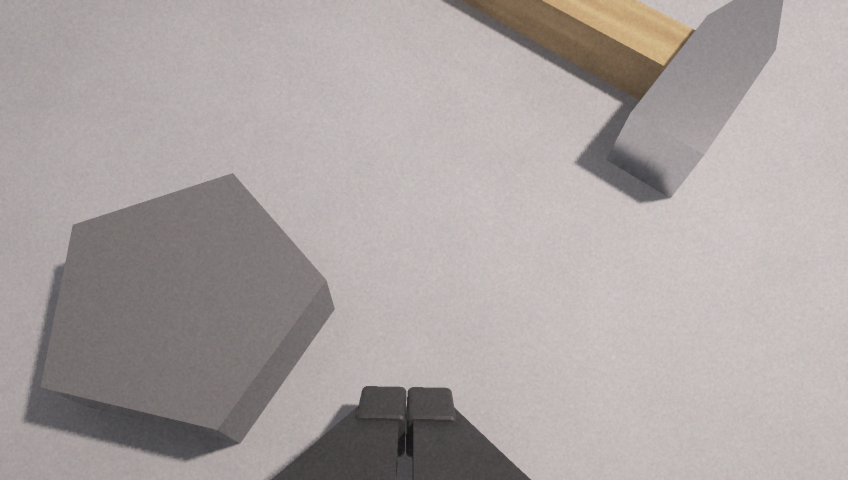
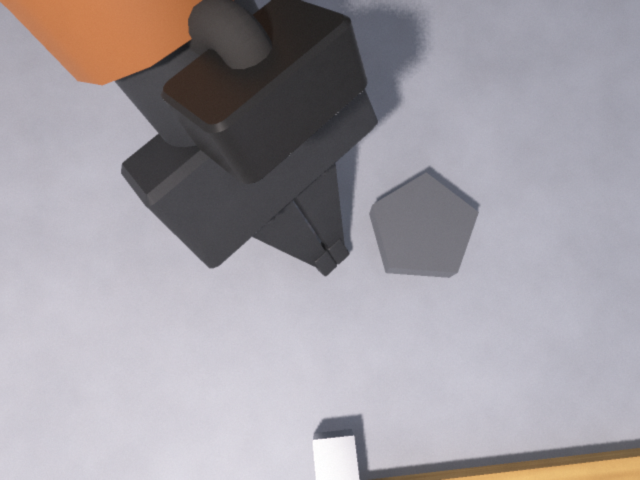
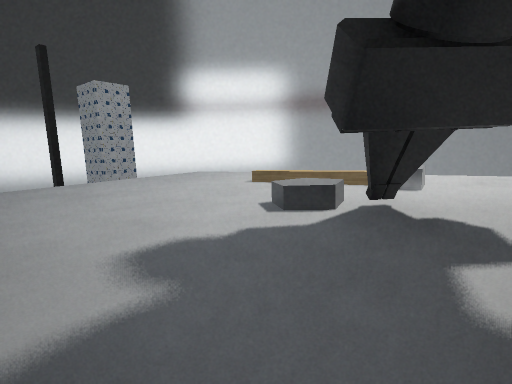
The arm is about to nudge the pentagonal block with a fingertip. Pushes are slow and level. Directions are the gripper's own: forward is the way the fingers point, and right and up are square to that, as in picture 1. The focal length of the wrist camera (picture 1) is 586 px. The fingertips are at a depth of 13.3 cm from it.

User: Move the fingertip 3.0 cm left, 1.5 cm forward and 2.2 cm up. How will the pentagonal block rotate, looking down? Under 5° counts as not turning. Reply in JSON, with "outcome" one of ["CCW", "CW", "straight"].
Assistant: {"outcome": "CCW"}
